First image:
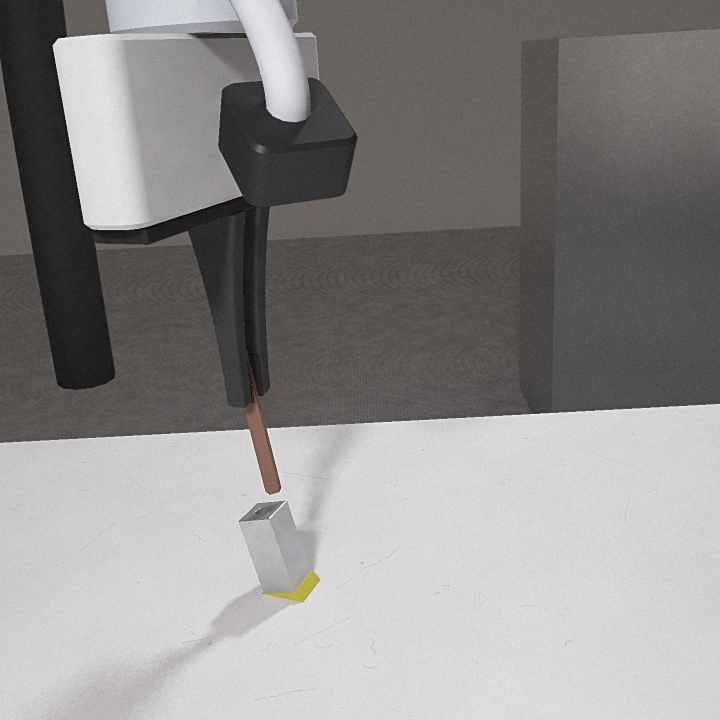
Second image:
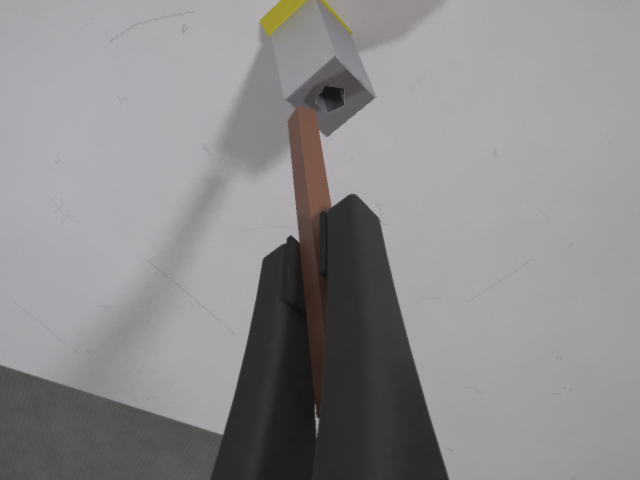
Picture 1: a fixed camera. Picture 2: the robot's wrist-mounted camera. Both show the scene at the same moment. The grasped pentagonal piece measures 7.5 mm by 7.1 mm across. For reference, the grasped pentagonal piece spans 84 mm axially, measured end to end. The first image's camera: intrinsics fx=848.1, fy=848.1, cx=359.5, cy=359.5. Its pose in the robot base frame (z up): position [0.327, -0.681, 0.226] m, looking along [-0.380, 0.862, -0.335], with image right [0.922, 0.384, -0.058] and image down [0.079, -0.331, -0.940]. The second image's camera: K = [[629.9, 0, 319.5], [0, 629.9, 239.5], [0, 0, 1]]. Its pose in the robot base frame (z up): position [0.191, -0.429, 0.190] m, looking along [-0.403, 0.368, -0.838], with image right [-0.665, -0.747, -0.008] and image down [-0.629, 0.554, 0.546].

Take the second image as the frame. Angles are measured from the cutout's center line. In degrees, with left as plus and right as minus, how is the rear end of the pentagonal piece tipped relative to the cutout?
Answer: +3.1°
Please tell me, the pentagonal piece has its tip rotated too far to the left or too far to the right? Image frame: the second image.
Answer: Too far to the right.
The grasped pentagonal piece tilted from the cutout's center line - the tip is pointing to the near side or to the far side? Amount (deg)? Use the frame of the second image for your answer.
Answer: 3.3° to the far side
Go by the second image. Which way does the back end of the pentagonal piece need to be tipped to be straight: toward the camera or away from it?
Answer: The back end needs to be tipped away from the camera.
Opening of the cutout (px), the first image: (262,510)
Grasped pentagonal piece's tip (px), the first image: (273,491)
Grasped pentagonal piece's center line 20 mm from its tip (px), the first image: (263,450)
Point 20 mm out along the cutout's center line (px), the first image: (248,470)
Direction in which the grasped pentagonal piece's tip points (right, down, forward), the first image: [0.21, 0.95, 0.25]
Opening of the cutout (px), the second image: (331,99)
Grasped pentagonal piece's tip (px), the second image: (303,118)
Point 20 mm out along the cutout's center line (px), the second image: (346,144)
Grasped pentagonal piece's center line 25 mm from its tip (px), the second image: (311,177)
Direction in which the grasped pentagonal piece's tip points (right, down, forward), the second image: [-0.09, -0.66, 0.75]
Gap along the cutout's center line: 6 mm
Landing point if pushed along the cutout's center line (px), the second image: (300,106)
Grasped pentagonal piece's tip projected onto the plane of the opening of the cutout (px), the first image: (277,502)
